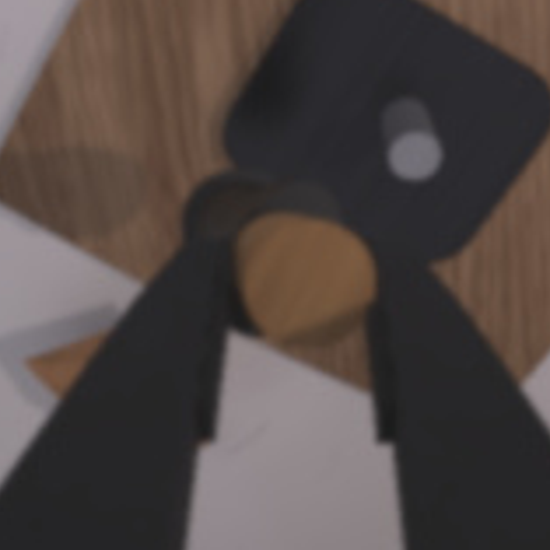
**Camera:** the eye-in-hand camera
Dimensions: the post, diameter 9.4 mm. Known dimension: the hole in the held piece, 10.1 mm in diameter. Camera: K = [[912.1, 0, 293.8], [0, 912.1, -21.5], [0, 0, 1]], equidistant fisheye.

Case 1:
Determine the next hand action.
Swing the held piece's rear end 11 deg to the left and 23 deg further from the camera, pivoting on its leading end. Shift the held piece 32 mm to the right and 5 mm nearer to the camera. Then slide it straight on.
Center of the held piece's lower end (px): [236, 224]
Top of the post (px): [415, 156]
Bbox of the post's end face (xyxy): [389, 133, 440, 179]
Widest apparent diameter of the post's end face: 51 px
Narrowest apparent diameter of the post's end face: 46 px
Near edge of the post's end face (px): [414, 132]
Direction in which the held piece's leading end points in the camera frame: [-0.16, 0.19, 0.97]
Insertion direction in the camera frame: [0.01, -0.22, 0.97]
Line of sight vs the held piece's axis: 7 deg
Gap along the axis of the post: 13 mm
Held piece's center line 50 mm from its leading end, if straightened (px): [211, 411]
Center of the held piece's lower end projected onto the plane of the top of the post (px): [241, 191]
